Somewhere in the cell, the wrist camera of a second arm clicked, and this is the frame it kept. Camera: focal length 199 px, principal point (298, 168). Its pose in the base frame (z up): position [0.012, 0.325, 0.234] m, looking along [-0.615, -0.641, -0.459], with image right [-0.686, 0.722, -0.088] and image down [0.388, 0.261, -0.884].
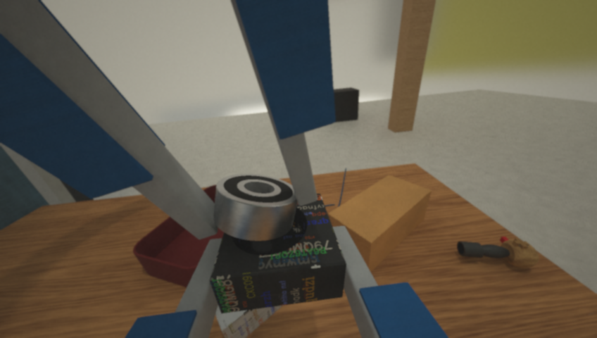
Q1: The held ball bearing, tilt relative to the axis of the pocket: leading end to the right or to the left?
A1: left
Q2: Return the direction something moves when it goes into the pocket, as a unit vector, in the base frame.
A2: [0.05, -0.04, -1.00]
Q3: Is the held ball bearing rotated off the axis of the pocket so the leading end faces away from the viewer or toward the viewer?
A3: toward
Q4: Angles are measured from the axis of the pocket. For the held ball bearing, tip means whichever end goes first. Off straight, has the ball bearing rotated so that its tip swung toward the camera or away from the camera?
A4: Toward the camera
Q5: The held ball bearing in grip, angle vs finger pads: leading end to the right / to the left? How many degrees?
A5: 27.5° left
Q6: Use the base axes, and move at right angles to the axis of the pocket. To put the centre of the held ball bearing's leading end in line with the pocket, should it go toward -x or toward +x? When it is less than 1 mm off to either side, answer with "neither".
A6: -x
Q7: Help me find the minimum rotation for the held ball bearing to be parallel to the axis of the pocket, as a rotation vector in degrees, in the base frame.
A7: [1, 17, -1]
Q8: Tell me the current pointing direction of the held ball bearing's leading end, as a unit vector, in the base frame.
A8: [0.34, -0.05, -0.94]
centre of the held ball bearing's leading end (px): (255, 216)
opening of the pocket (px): (269, 223)
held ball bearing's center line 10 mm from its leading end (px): (257, 200)
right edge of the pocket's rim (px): (305, 216)
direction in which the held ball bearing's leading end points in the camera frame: [-0.19, 0.95, 0.25]
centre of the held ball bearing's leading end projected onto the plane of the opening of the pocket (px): (256, 225)
